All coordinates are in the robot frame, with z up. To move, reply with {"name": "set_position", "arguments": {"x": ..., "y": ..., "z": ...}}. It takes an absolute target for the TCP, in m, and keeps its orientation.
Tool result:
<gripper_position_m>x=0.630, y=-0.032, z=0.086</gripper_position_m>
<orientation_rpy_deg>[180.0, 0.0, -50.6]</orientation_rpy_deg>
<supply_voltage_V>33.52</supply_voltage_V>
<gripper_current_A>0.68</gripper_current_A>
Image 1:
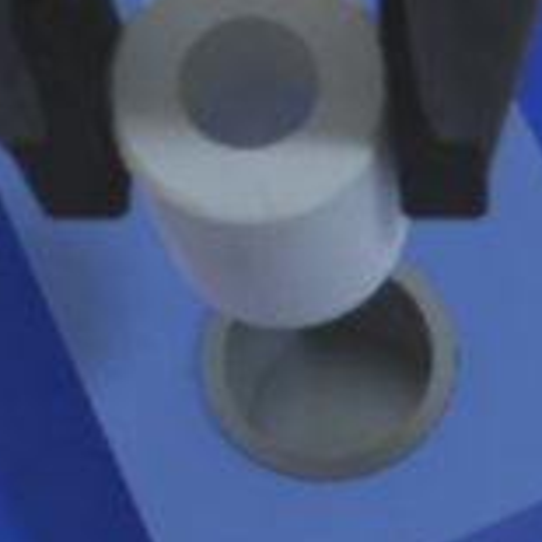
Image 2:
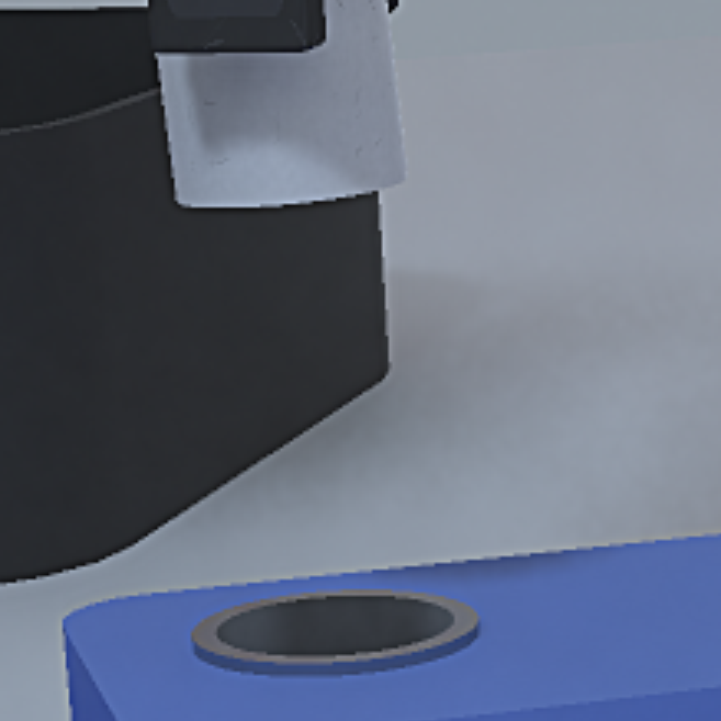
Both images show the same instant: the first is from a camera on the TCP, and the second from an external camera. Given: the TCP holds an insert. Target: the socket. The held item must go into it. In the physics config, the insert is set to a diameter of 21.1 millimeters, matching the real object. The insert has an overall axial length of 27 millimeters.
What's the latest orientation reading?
[180.0, 0.0, -50.6]
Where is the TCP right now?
x=0.630, y=-0.032, z=0.086
